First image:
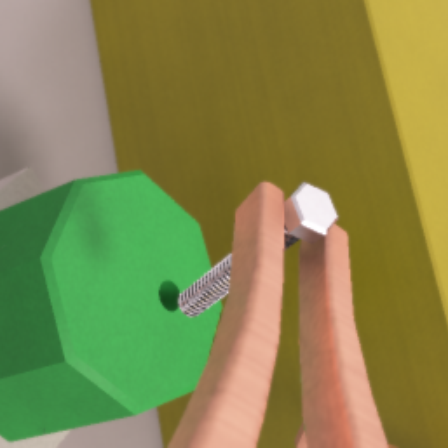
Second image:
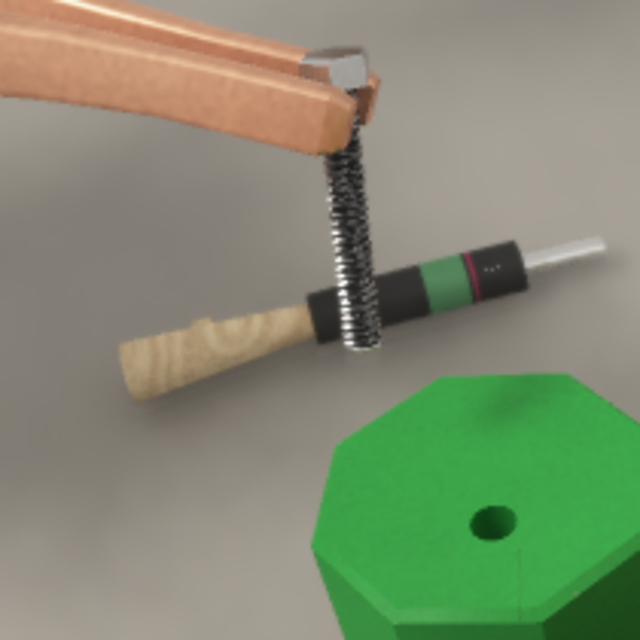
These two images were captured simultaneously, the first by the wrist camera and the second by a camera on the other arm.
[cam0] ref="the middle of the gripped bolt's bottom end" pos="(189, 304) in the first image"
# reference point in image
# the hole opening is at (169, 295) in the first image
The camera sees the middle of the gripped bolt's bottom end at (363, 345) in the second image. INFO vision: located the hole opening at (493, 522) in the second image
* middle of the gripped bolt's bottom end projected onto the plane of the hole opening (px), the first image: (107, 328)
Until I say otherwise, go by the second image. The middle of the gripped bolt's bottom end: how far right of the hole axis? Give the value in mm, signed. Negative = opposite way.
-9
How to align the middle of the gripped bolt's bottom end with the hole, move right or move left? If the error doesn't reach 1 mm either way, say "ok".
right
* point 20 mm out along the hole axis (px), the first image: (263, 267)
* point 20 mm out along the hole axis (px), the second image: (464, 382)
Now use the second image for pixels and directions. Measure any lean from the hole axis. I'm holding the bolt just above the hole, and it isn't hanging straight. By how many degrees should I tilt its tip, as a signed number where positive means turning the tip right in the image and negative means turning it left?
7°
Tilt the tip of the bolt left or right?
Right
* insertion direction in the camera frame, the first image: [-0.75, 0.36, 0.56]
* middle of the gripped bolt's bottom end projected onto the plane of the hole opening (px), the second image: (394, 461)
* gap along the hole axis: 17 mm
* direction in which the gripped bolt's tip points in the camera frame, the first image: [-0.54, 0.56, 0.63]
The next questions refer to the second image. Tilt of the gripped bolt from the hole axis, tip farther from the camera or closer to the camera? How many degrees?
closer, 16°
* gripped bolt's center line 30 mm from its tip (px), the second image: (333, 59)
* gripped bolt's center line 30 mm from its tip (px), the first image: (313, 208)
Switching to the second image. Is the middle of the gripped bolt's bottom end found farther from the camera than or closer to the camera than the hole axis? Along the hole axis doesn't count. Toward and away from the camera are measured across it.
farther
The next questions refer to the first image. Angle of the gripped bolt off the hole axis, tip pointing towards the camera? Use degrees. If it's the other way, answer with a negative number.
-11
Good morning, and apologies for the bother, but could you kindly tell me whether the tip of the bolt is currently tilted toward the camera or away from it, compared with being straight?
Away
